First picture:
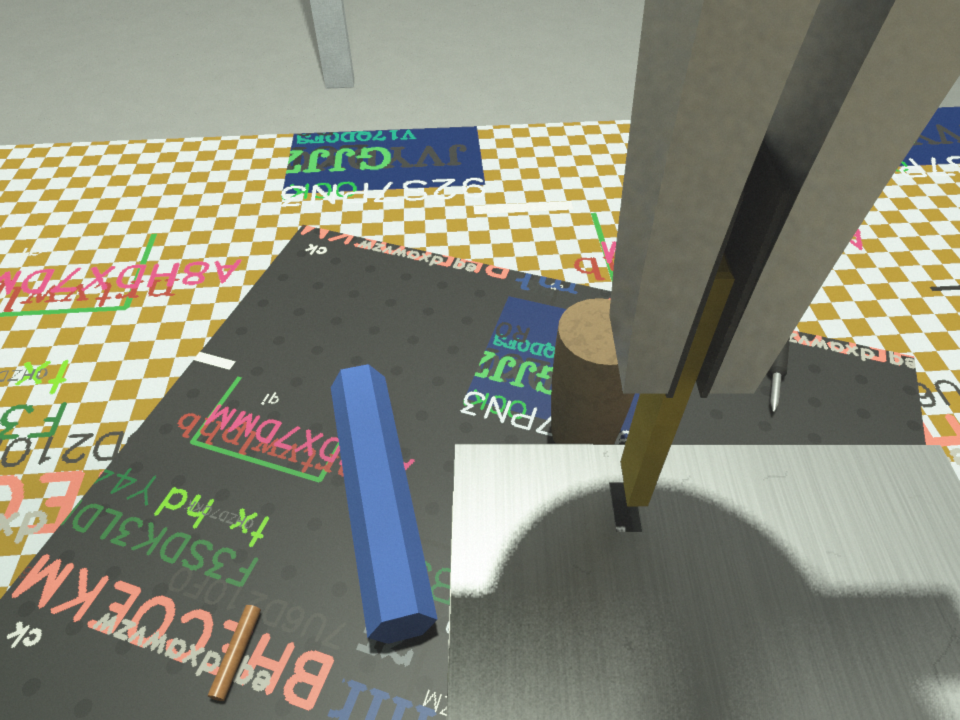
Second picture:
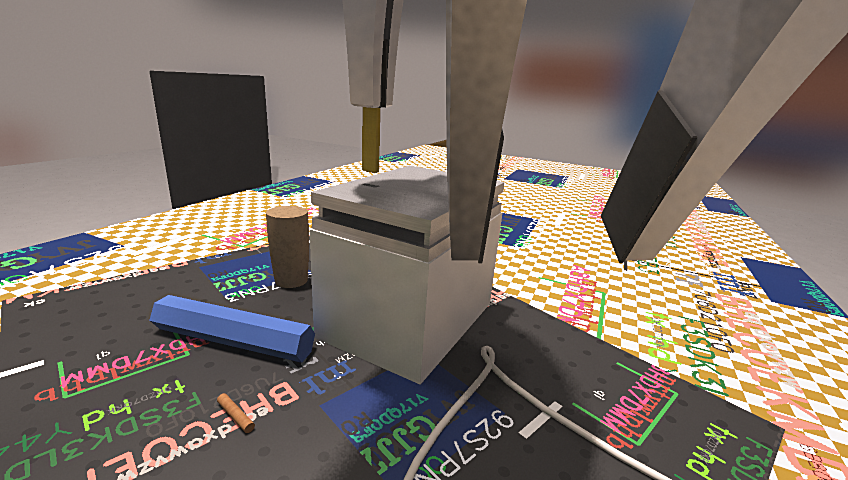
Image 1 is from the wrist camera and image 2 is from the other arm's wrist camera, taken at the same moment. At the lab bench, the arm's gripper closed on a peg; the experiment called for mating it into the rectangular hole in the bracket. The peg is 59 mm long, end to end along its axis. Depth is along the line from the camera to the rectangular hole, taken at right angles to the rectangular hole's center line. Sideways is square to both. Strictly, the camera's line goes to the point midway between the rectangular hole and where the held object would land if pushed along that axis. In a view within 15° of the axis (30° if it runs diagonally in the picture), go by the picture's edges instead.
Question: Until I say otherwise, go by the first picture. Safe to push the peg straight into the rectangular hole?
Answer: Yes. It's lined up and straight, so push it straight in.
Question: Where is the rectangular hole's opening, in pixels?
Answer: (625, 506)
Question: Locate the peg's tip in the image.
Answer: (633, 485)
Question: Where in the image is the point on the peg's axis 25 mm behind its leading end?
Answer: (658, 408)
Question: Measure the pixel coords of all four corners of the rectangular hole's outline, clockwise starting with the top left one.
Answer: (609, 482), (633, 482), (642, 531), (616, 531)
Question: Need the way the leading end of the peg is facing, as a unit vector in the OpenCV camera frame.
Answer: [0.00, 0.66, 0.75]
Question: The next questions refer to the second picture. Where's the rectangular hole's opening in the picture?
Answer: (370, 185)
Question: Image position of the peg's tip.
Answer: (370, 171)
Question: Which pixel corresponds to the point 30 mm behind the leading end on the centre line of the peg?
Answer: (371, 121)
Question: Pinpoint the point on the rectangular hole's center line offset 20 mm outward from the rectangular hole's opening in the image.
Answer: (370, 152)
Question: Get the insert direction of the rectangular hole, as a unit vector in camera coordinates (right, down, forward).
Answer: [-0.06, 0.93, 0.36]
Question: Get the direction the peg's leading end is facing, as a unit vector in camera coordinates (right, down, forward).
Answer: [-0.06, 0.93, 0.36]
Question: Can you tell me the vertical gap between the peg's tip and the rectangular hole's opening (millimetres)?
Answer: 8.3 mm
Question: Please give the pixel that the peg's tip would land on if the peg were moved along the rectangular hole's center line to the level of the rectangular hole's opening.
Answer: (370, 185)
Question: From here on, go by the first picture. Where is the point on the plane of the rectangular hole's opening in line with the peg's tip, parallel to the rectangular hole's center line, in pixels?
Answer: (626, 505)
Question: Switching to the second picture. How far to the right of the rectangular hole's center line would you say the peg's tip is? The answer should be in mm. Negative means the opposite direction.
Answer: 0.0
